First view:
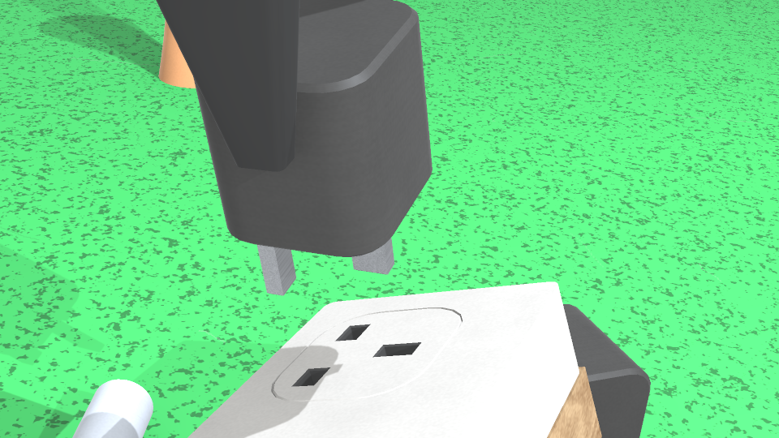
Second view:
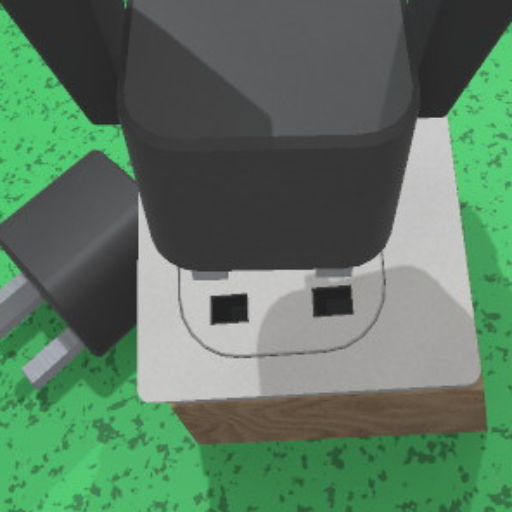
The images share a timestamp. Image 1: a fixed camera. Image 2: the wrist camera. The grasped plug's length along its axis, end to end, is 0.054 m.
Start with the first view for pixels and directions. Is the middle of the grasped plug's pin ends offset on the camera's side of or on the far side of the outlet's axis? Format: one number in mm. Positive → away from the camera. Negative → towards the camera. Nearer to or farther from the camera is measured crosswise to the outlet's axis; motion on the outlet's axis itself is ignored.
-5
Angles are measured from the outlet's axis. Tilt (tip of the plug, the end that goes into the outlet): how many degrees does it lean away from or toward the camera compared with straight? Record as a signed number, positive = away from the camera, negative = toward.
18.6°
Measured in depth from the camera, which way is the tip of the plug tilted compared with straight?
Away from the camera
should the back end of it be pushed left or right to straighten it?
left
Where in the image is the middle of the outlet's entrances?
(368, 351)
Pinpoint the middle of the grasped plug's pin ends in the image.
(342, 263)
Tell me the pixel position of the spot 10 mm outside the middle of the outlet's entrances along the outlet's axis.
(356, 312)
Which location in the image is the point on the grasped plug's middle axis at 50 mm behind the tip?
(310, 55)
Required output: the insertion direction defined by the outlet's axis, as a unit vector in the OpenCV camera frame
[0.27, 0.93, 0.27]
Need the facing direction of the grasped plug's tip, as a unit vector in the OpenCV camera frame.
[0.10, 0.83, 0.55]
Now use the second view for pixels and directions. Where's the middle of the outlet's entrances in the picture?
(277, 259)
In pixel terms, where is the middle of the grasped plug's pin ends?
(271, 222)
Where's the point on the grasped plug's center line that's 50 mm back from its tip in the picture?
(267, 52)
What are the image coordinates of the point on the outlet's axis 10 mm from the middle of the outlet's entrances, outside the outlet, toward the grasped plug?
(267, 251)
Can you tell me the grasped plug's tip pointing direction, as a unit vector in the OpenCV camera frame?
[0.02, 0.59, 0.81]
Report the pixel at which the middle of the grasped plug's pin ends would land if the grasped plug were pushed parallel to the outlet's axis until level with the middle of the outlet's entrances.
(294, 245)
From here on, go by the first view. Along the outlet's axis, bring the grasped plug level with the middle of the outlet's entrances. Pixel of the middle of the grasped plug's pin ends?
(371, 358)
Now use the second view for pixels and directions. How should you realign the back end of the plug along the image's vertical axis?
Tilt it down
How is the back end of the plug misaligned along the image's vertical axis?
Tilted up
